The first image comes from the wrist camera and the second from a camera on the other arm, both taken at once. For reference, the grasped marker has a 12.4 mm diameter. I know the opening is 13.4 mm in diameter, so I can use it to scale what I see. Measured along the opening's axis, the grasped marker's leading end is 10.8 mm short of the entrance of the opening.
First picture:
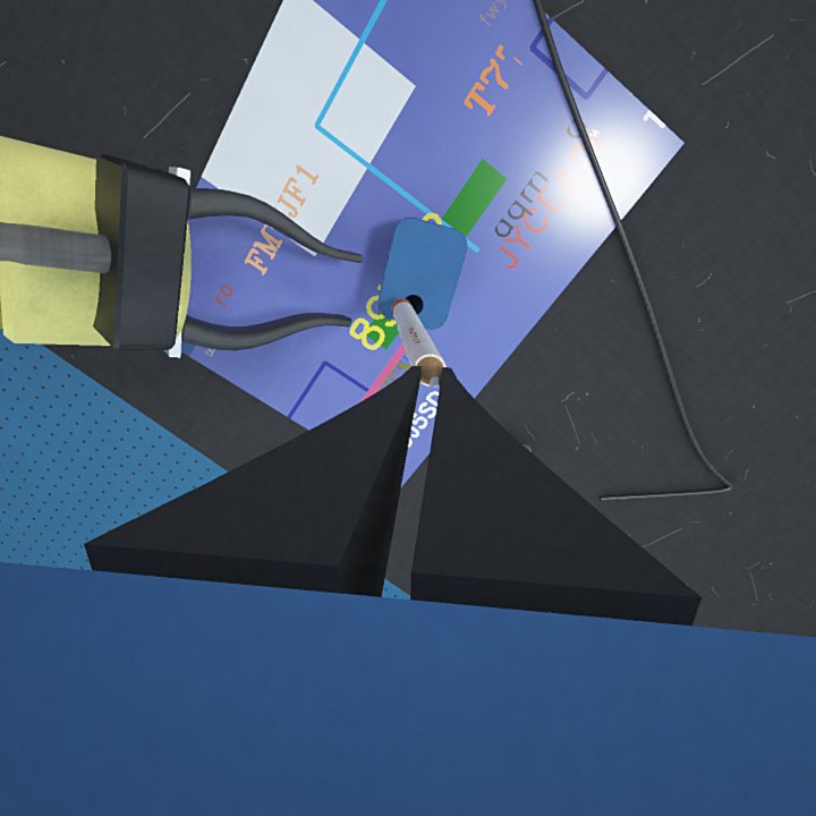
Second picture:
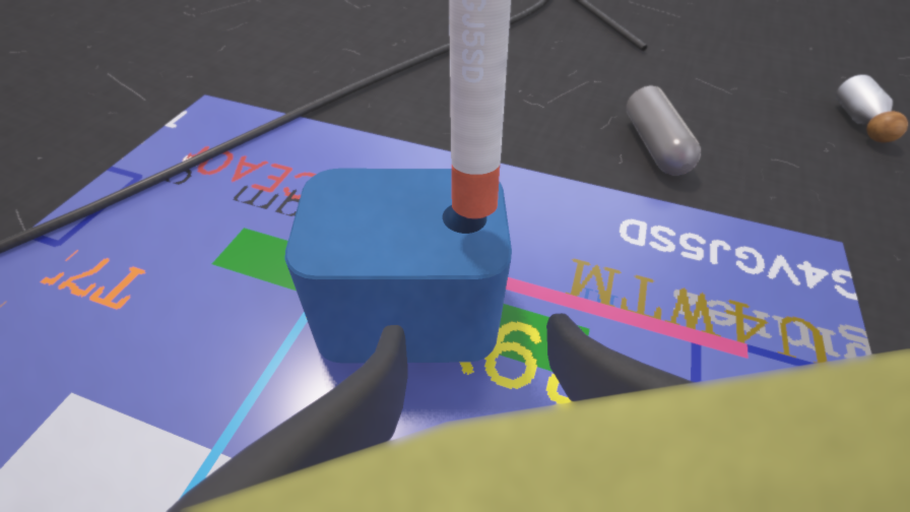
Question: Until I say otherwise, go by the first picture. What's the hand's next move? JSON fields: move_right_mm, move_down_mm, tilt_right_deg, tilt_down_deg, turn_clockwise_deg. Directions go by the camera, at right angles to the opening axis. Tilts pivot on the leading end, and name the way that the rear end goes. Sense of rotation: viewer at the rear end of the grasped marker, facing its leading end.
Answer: {"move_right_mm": 7.3, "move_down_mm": -0.1, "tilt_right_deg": -7, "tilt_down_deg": 0, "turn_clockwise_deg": 0}
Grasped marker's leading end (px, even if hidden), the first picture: (401, 308)
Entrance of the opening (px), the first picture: (413, 305)
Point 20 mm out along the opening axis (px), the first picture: (412, 310)
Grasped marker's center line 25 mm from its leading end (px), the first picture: (405, 316)
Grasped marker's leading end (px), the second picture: (474, 207)
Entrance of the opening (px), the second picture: (464, 217)
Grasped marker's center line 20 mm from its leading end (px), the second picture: (476, 141)
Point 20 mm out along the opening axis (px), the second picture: (467, 164)
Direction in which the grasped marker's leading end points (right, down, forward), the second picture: [0.01, 0.75, 0.67]
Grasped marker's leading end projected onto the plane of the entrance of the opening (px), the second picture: (472, 234)
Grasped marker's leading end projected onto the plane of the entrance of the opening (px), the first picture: (402, 305)
